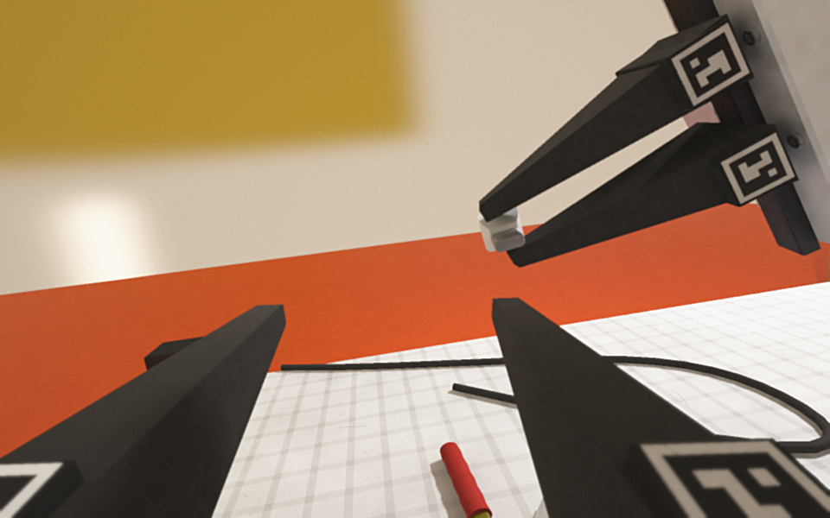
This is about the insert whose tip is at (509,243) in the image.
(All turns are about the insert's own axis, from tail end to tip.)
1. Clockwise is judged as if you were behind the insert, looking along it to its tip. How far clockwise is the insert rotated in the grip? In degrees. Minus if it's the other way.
-17
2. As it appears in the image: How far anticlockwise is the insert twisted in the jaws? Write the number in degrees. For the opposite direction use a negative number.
-17
